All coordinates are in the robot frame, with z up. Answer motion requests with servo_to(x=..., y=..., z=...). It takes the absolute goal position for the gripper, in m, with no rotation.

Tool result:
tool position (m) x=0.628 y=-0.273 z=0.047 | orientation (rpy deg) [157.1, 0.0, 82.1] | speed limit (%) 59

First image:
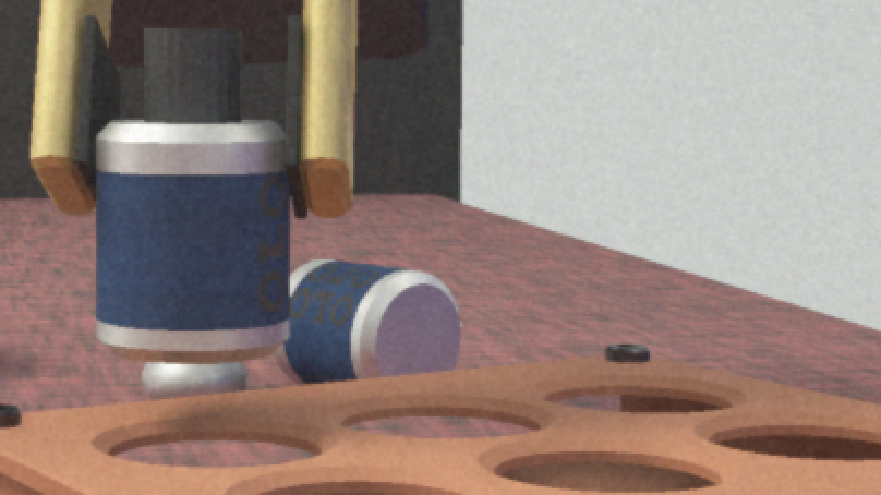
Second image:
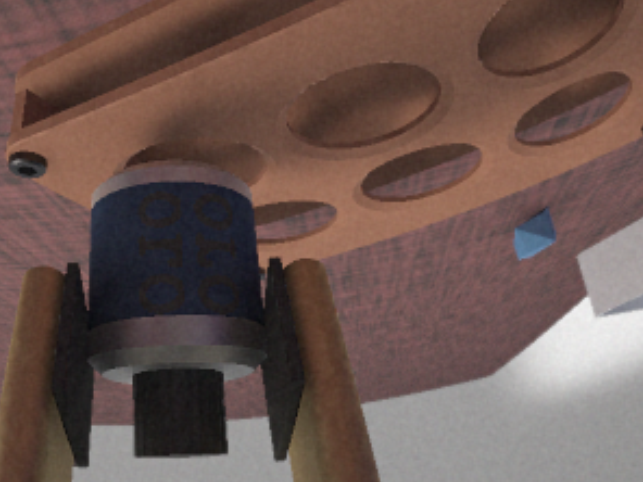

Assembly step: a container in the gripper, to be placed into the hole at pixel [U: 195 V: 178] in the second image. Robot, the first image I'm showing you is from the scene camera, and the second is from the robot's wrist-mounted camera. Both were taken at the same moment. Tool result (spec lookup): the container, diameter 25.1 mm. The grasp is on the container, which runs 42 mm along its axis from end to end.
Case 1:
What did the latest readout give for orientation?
[157.1, 0.0, 82.1]
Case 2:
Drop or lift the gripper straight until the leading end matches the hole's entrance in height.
servo_to(x=0.628, y=-0.273, z=0.038)
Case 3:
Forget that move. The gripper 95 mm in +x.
servo_to(x=0.723, y=-0.273, z=0.047)
